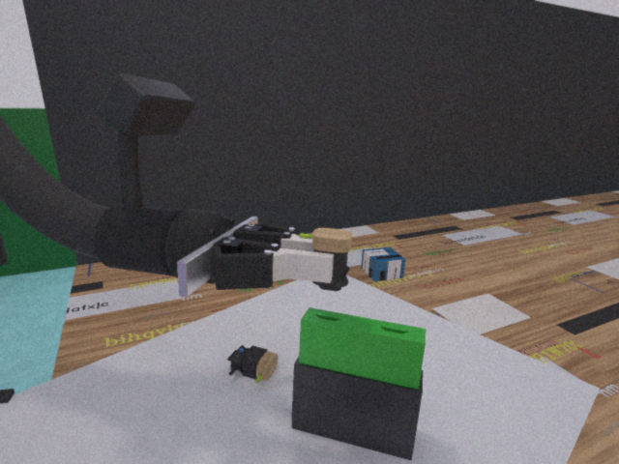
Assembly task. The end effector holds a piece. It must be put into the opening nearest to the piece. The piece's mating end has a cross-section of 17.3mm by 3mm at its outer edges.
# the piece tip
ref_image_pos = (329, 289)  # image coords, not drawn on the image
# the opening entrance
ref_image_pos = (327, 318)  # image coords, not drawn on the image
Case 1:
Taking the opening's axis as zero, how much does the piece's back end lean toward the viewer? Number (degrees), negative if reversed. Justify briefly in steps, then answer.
If it were straight, the piece would be seen about 66° from end-on
It's seen about 60° from end-on
Its back end leans 66 - 60 = 6° toward the viewer, so its leading end points away from the viewer
=> 6
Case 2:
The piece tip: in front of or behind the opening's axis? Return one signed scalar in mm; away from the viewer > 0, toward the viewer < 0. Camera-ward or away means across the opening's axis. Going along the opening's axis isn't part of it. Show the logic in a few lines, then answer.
Leading end at (329, 289), opening at (327, 318)
Gap along the axis ≈ 23.7 mm
Pushed straight in, it lands at (327, 318)
Its miss has a component of 0.1 px away from the viewer
Scale that way ≈ 0.63 px/mm
Offset = 0.1 / 0.63 = 0.2 mm
=> 0.2
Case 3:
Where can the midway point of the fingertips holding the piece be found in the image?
(335, 261)
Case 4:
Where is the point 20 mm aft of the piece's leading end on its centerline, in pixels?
(330, 265)
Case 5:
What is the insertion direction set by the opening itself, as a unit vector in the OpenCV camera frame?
[-0.05, 0.96, 0.28]
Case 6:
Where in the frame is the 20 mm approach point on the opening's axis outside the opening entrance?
(329, 294)
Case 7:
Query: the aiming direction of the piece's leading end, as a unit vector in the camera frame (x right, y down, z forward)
[-0.03, 0.92, 0.38]
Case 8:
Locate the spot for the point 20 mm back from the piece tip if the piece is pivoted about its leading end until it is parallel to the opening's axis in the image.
(331, 264)
